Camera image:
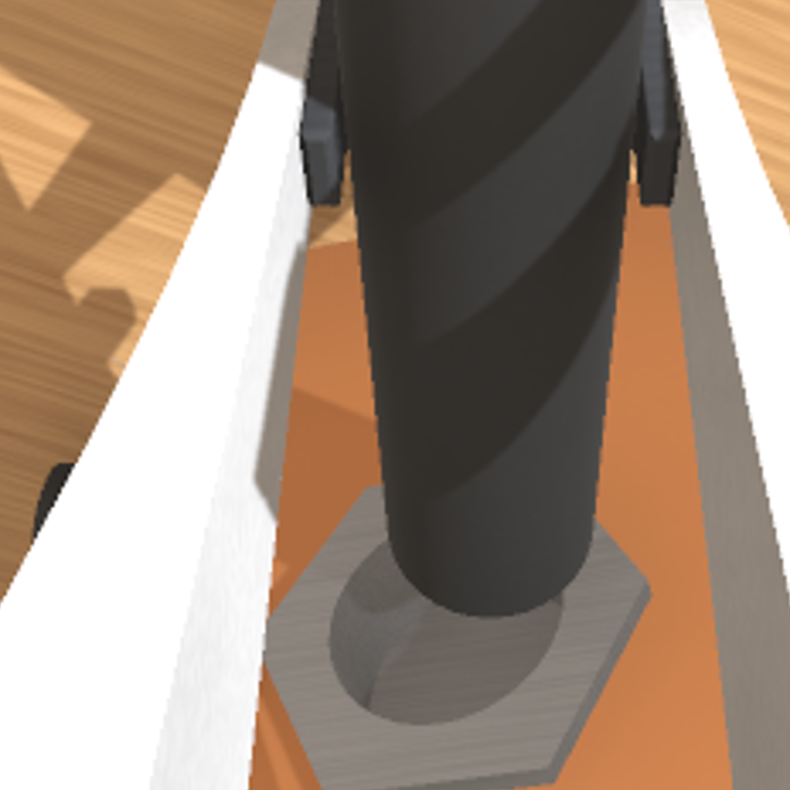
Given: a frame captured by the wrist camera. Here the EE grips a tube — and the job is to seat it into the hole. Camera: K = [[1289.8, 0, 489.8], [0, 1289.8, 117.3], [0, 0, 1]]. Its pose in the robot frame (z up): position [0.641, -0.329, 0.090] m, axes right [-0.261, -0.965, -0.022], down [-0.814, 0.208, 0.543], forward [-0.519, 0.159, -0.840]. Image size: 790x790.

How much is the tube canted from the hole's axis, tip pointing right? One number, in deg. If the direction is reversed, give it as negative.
-11
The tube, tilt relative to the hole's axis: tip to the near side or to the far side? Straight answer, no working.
far side
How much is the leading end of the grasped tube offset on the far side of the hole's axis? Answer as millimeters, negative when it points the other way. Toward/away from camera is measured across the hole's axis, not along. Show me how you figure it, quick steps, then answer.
Tip at x=490, y=519, hole at x=445, y=609
Gap along the axis ≈ 5.3 mm
Pushed straight in, it lands at x=504, y=555
Its miss has a component of 22.4 px to the far side
Scale that way ≈ 8.57 px/mm
Offset = 22.4 / 8.57 = 2.6 mm
=> 2.6
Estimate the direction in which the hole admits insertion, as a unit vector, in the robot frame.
[-1.00, 0.00, 0.00]
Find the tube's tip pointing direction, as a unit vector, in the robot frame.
[-0.95, 0.26, -0.16]
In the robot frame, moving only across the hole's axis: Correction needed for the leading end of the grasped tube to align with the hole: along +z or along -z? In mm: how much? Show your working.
Move right ≈ -7.0 mm, along [0.00, -0.93, -0.36]
Move to the far side ≈ -2.6 mm, along [0.00, 0.36, -0.93]
z: -7.0 × -0.36 + -2.6 × -0.93 = 4.9 mm
=> 4.9 mm +z
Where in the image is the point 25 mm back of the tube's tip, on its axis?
x=490, y=352
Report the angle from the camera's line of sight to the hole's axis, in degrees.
40
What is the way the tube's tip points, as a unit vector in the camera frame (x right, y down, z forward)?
[0.00, 0.74, 0.67]
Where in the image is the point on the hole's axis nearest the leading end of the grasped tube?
x=428, y=573
